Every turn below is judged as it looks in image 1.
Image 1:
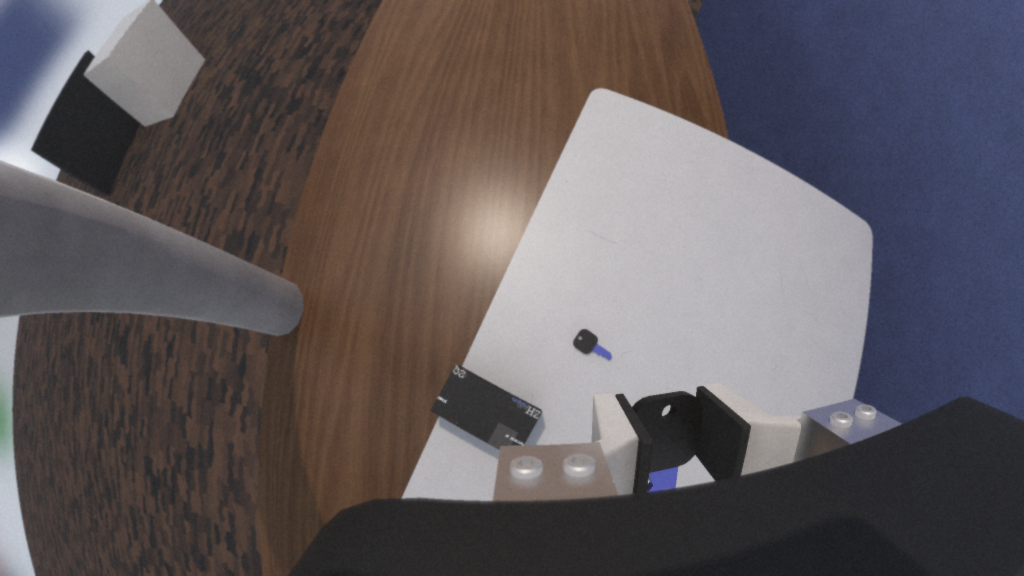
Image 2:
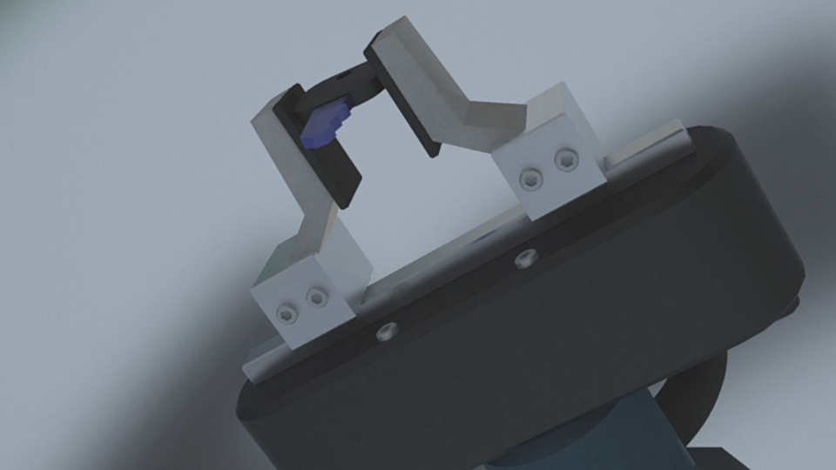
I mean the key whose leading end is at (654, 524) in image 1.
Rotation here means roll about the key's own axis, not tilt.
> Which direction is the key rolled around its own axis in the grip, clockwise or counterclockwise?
counterclockwise
